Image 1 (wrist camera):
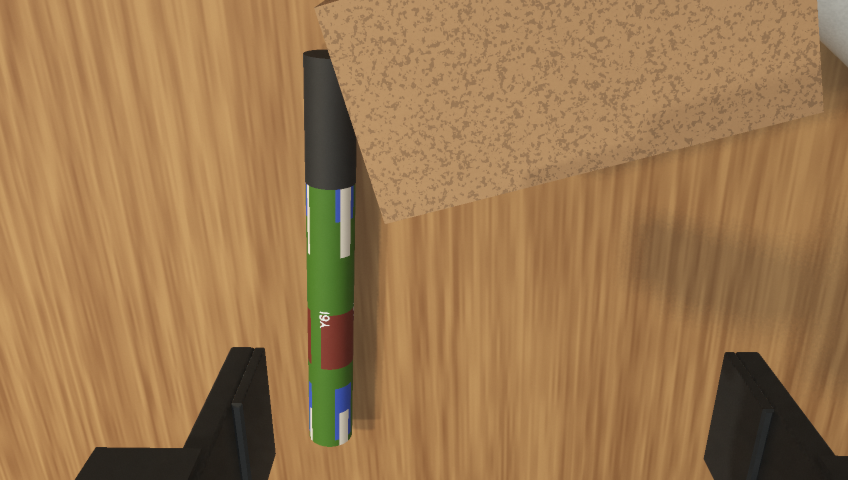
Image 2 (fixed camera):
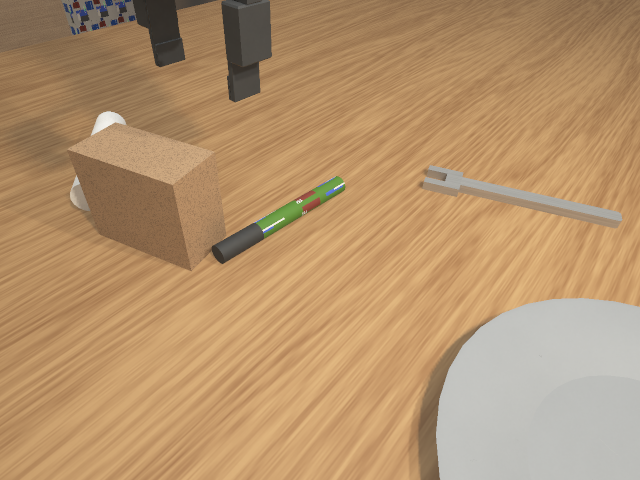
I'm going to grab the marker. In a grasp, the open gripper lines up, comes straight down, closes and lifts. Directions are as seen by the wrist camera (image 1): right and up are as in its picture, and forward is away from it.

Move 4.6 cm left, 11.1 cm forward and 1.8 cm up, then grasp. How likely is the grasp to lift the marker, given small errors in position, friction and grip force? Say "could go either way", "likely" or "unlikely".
unlikely
